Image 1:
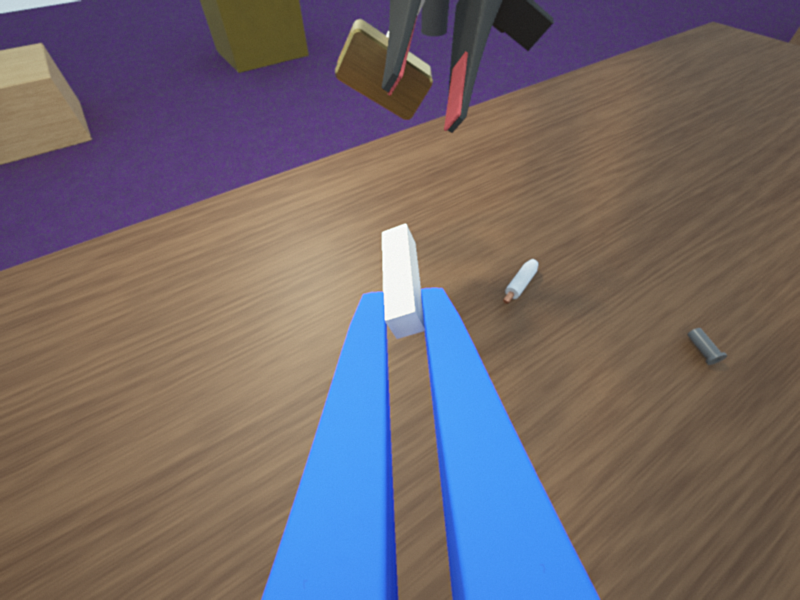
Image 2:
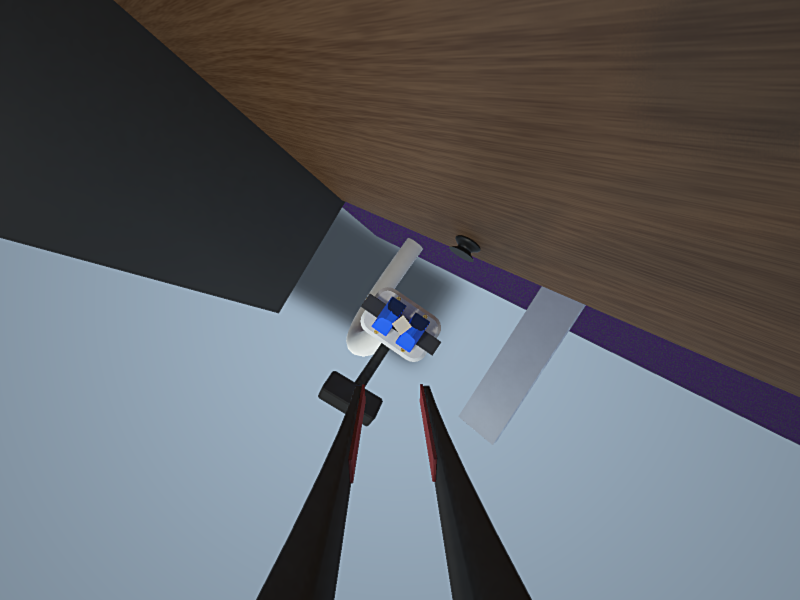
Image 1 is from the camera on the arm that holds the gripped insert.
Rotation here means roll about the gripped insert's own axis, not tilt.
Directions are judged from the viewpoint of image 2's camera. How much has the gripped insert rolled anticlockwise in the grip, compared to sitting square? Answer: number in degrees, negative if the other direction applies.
-19
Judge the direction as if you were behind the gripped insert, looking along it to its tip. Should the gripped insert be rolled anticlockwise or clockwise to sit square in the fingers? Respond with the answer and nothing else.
Clockwise
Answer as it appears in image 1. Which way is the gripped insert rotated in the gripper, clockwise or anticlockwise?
Anticlockwise
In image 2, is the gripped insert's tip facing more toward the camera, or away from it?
Toward
